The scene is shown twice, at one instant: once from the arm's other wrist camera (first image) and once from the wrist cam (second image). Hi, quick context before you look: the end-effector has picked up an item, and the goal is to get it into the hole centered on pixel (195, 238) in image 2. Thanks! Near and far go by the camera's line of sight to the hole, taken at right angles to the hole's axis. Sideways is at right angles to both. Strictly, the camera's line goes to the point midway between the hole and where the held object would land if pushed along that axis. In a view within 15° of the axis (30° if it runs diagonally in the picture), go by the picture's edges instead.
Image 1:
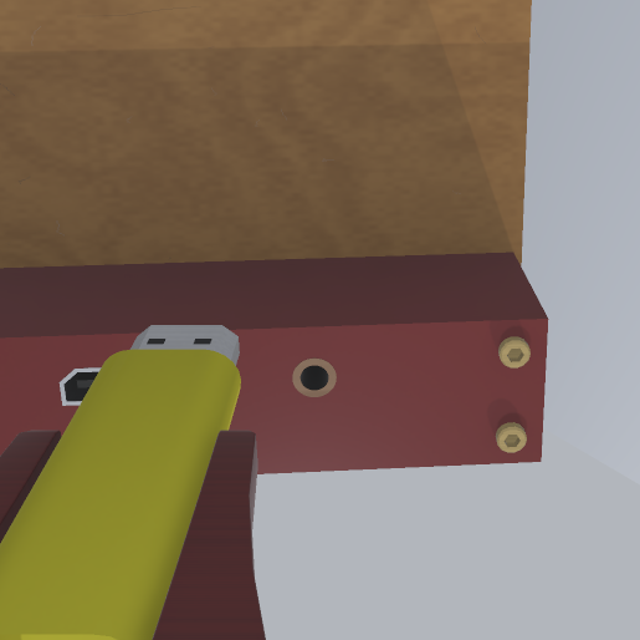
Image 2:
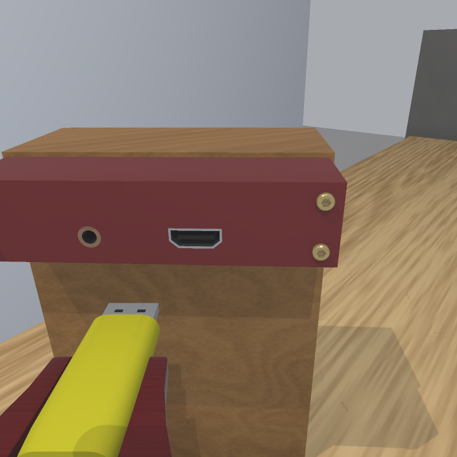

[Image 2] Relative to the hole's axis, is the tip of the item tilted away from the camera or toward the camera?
Away
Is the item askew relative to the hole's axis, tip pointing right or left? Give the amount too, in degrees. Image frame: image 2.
Left, 1°
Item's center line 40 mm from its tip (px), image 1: (86, 579)
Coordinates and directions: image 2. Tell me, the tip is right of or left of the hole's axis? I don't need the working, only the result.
Left
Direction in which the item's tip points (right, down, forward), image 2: [0.00, -0.35, 0.94]
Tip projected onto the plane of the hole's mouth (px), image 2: (147, 282)
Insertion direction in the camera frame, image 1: [-0.05, -0.28, 0.96]
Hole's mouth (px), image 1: (111, 385)
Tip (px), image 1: (188, 338)
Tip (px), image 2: (134, 309)
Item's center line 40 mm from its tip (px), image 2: (84, 425)
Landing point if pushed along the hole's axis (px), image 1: (205, 292)
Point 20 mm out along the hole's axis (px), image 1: (70, 465)
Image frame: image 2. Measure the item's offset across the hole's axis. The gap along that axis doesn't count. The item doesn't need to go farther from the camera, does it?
No, it doesn't.
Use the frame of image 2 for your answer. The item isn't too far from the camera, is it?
Yes, it is.
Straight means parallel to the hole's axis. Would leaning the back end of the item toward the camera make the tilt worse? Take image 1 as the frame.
No
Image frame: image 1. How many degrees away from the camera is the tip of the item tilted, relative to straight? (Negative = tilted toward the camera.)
-5°
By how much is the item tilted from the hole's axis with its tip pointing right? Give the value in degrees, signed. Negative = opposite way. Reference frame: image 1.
1
